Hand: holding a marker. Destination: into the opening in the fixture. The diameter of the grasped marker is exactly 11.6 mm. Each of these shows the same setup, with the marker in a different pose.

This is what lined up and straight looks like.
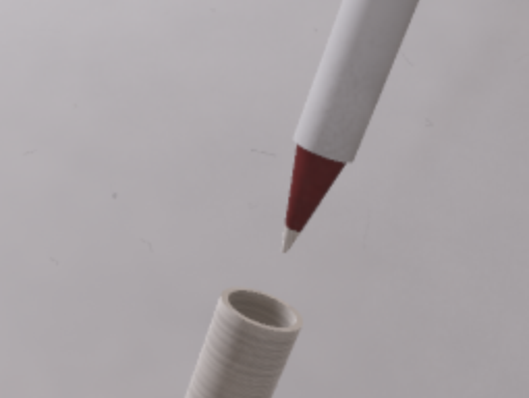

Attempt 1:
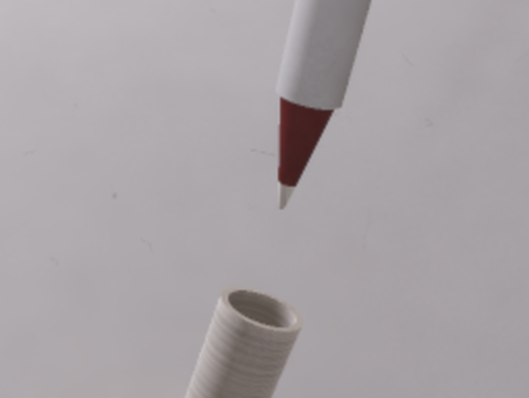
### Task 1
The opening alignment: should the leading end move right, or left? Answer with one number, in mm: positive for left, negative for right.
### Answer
-3.5

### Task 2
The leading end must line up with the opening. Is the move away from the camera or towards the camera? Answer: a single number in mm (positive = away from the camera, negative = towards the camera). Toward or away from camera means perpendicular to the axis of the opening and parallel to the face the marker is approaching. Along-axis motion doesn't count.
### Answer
+1.5
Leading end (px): [280, 208]
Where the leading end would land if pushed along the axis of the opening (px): [245, 305]

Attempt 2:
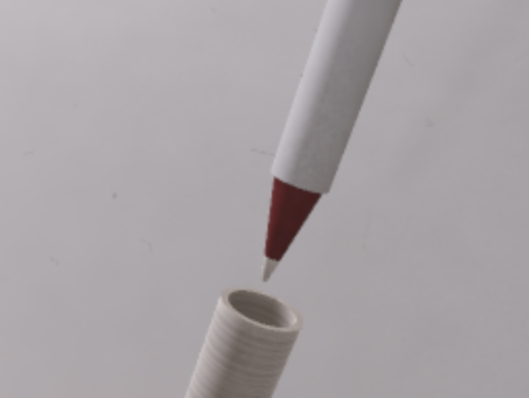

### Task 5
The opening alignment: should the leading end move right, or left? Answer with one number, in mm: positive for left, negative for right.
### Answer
-1.6

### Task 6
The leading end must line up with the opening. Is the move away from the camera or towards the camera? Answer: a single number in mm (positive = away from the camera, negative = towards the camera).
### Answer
-0.1
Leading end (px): [264, 280]
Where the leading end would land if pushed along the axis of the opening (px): [254, 305]

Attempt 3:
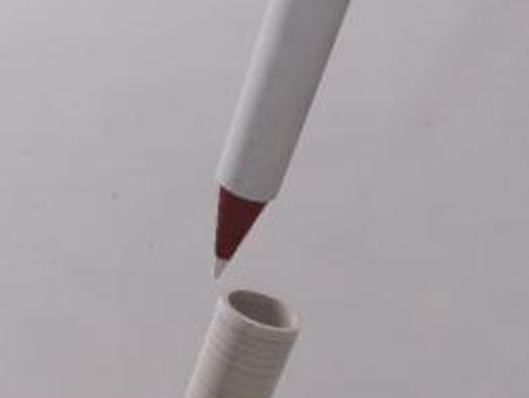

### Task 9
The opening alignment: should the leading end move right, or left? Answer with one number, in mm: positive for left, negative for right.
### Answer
-11.0

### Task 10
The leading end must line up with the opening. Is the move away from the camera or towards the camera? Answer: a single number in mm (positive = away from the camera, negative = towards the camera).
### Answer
+2.7
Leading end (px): [215, 276]
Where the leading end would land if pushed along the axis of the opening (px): [209, 294]

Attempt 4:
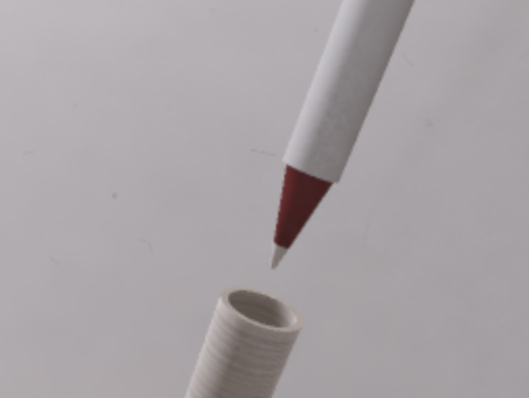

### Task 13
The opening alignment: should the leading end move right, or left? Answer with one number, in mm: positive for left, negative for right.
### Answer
-1.0

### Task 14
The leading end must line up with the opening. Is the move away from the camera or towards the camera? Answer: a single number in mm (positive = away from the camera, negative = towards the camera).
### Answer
-5.6
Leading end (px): [272, 268]
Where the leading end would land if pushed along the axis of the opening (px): [261, 297]

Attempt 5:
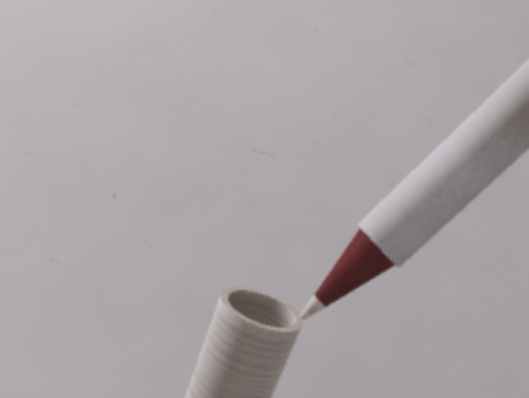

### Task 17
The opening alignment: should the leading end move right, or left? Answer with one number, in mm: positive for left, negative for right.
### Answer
+8.2

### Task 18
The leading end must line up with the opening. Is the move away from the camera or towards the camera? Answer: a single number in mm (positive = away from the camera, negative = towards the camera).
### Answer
+0.2
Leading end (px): [301, 318]
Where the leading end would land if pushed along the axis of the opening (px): [299, 323]

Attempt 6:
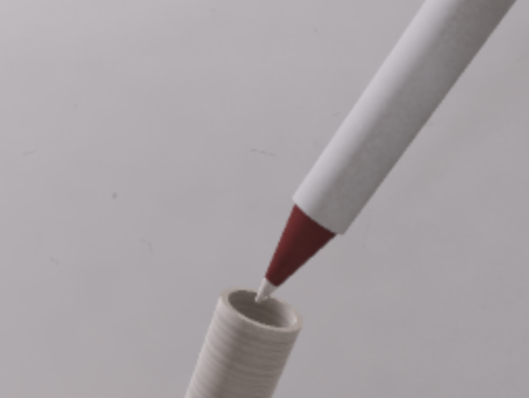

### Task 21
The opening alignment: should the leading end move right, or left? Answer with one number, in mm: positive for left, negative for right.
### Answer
-1.4

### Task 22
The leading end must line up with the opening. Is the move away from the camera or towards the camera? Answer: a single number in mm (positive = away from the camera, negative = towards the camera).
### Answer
+4.7
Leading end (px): [257, 301]
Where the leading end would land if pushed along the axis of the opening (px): [252, 314]

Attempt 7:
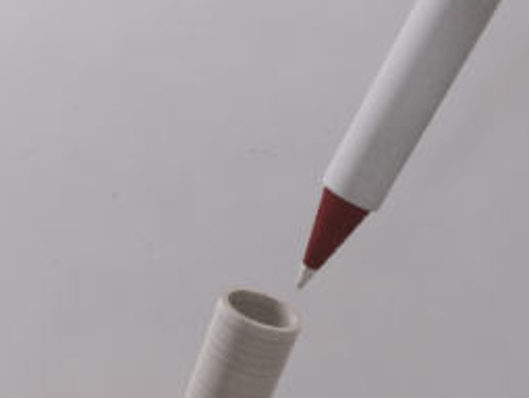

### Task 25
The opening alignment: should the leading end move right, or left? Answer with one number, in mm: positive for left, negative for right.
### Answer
+5.2

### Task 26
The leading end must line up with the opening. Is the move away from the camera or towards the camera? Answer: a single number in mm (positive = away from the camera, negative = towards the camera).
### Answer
+2.0
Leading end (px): [298, 287]
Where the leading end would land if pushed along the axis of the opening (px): [284, 321]
